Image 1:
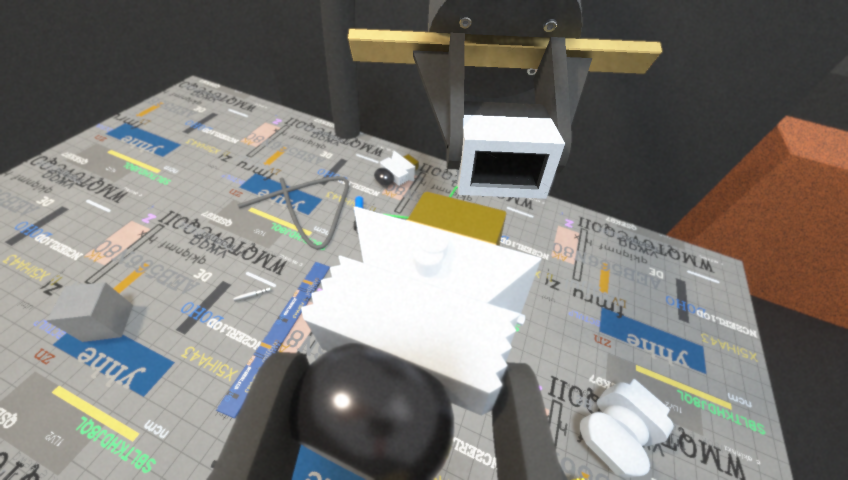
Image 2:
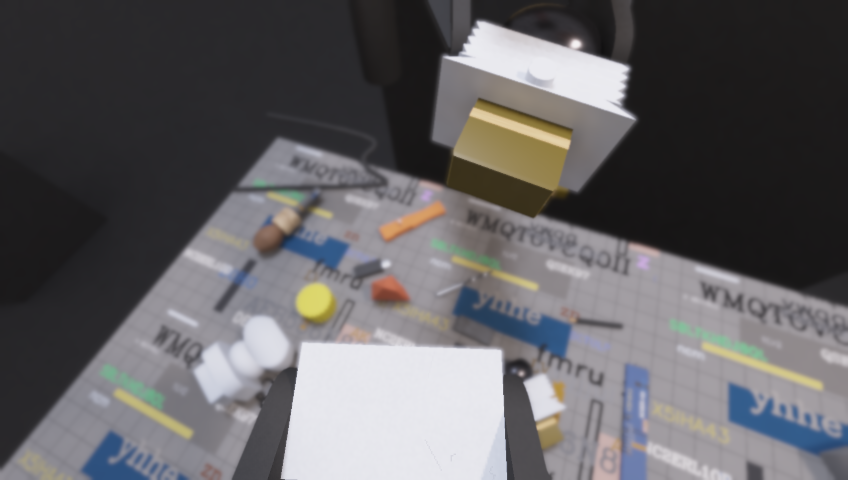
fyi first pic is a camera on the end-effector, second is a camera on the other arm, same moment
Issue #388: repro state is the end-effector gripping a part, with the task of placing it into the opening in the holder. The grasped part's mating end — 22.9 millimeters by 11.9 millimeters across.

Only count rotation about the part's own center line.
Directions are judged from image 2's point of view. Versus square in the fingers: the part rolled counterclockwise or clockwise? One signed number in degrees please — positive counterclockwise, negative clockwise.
-3

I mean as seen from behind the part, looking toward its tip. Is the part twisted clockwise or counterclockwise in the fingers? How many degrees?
3 deg counterclockwise

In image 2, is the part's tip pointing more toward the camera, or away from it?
Toward
